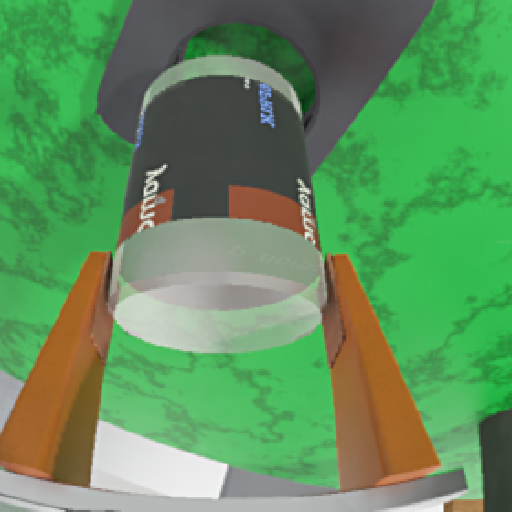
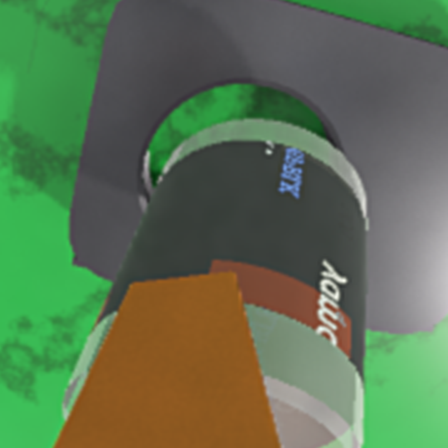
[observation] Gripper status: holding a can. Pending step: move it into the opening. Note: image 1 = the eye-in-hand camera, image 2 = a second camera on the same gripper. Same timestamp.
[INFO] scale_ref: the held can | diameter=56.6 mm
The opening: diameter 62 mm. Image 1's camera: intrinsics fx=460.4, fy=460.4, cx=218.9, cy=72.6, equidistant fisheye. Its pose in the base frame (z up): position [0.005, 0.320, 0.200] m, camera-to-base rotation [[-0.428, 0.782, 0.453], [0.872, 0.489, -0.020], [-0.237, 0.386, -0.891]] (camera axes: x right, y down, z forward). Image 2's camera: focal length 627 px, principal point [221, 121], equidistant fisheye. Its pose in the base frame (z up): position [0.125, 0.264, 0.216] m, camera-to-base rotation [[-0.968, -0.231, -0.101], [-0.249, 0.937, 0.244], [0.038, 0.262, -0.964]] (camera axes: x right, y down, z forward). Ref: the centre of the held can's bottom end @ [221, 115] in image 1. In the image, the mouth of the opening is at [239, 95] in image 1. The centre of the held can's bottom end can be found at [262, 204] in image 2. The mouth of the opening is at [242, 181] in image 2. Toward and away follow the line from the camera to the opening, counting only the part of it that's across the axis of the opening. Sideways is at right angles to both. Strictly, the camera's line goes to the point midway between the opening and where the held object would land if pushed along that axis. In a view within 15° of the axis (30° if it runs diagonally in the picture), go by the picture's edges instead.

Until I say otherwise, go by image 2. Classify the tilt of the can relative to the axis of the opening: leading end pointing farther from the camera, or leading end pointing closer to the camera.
closer
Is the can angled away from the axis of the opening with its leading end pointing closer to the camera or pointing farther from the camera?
closer
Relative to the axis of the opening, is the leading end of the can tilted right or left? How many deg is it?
right, 16°
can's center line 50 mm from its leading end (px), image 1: [219, 235]
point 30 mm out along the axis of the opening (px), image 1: [222, 132]
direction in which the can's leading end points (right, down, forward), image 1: [0.01, -0.63, 0.78]
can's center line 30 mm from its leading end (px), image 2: [245, 281]
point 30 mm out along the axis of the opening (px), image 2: [250, 221]
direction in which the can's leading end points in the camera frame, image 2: [0.18, -0.50, 0.84]
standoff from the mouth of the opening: 0.025 m
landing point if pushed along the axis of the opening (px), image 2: [254, 173]
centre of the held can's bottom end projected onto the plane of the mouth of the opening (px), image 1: [235, 86]
